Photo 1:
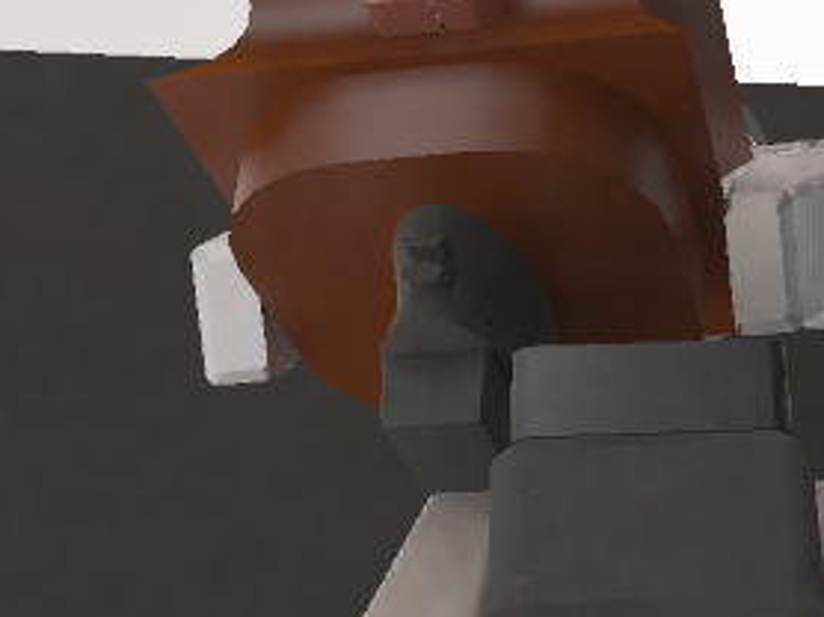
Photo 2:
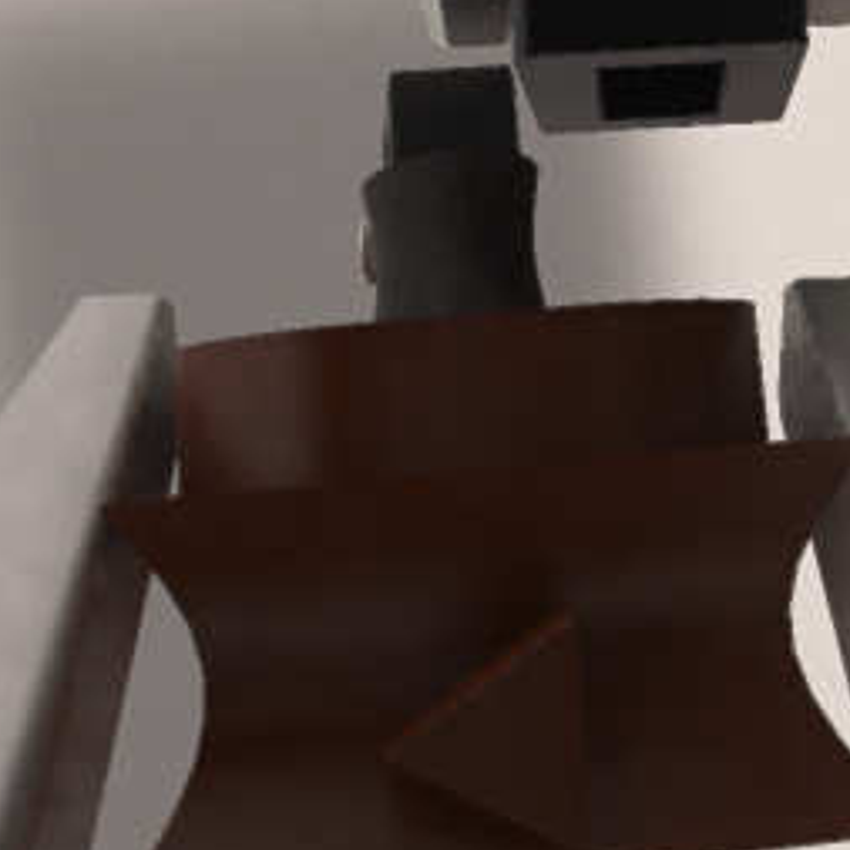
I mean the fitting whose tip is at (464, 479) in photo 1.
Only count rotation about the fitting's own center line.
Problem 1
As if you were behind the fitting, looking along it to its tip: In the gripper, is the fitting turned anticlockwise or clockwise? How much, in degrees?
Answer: clockwise, 4°
